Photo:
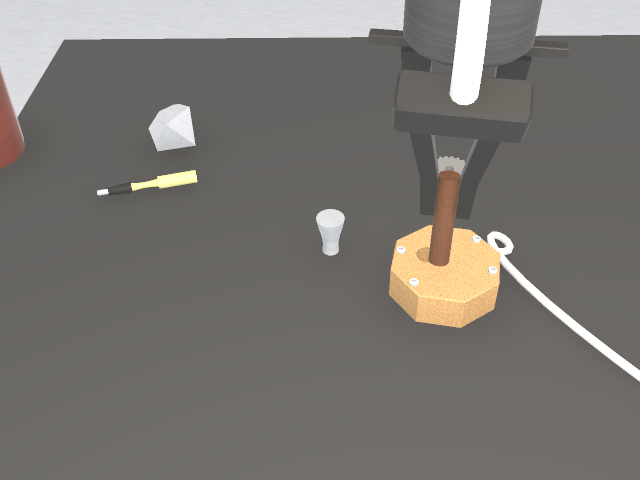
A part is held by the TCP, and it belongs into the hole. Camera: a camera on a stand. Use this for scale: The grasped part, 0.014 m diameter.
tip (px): (438, 260)
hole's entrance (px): (427, 254)
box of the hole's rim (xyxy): [416, 247, 439, 262]
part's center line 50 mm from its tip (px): (446, 197)
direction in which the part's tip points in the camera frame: [-0.01, 0.82, 0.57]
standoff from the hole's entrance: 10.7 mm
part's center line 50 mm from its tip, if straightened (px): (446, 203)
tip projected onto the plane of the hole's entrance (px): (437, 271)
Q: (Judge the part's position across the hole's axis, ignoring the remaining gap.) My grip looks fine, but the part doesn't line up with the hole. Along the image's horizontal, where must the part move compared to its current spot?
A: To the left of it.
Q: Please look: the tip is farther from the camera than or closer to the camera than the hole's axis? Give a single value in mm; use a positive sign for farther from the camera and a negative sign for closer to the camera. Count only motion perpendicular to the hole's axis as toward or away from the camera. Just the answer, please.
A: -15.6
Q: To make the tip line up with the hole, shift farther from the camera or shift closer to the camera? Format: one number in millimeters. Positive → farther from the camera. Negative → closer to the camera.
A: +15.6
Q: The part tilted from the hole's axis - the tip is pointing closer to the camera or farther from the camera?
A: closer
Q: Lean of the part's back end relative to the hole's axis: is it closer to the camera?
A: no
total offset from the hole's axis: 17.4 mm
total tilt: 8°
